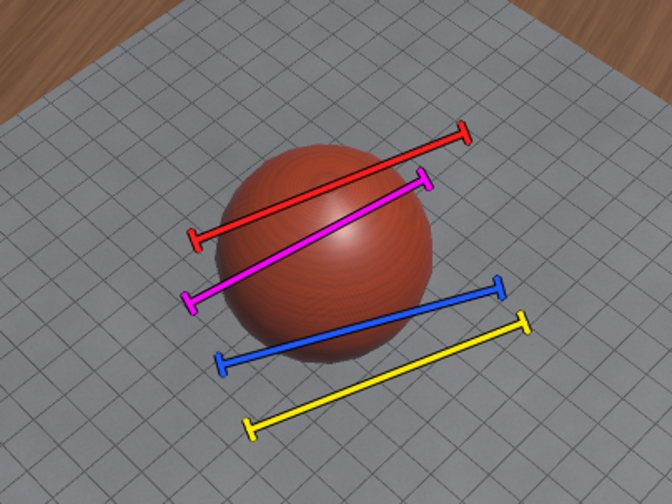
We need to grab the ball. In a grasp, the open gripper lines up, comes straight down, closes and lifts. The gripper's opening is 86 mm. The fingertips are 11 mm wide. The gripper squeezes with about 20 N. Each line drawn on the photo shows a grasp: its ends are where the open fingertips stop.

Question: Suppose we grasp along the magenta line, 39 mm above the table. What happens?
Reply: It's held firmly, and lifts cleanly.
